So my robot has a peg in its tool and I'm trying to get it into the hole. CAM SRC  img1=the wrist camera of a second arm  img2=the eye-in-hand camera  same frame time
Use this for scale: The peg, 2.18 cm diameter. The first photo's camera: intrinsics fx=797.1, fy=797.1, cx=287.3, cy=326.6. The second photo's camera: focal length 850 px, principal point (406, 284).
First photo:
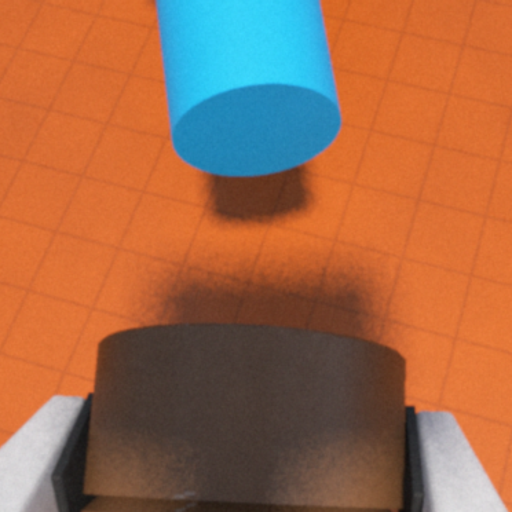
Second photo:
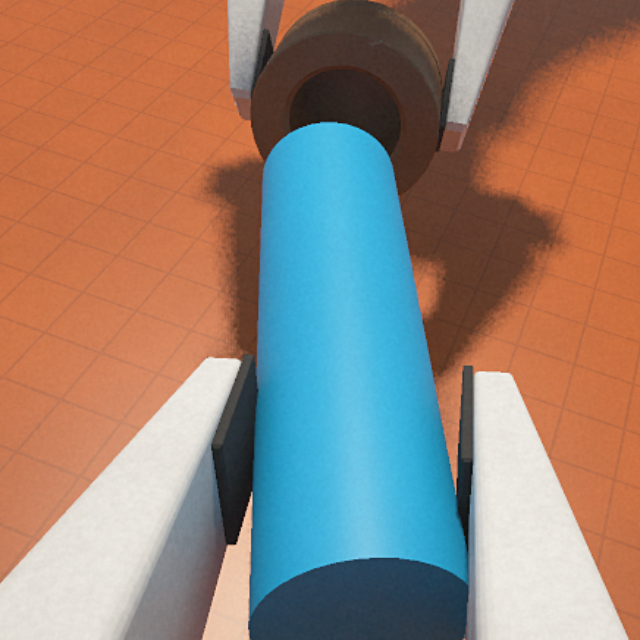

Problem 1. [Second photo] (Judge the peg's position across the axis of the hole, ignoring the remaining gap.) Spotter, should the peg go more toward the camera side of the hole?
No

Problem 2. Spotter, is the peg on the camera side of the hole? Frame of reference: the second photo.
Yes

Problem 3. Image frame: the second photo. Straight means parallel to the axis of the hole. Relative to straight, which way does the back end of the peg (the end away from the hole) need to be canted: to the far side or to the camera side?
Camera side

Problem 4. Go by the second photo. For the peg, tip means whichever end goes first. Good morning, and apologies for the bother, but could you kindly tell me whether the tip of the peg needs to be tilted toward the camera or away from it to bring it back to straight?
Away
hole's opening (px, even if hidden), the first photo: (253, 355)
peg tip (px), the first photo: (257, 134)
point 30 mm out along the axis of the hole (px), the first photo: (266, 128)
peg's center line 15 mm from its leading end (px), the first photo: (242, 35)
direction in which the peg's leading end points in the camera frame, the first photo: [0.14, 0.95, -0.29]
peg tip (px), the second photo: (328, 180)
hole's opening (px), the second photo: (344, 125)
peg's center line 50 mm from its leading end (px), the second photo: (346, 401)
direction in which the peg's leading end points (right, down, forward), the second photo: [-0.11, -0.63, 0.77]
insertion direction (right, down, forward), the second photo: [0.07, -0.54, 0.84]
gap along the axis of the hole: 28.2 mm
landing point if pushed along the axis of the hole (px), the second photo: (349, 116)
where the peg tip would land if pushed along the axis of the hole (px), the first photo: (244, 351)

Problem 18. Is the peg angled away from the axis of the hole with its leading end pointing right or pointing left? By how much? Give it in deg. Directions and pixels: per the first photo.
right, 10 degrees

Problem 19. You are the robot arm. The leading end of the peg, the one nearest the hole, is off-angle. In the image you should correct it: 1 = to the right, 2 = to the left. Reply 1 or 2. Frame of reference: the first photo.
2
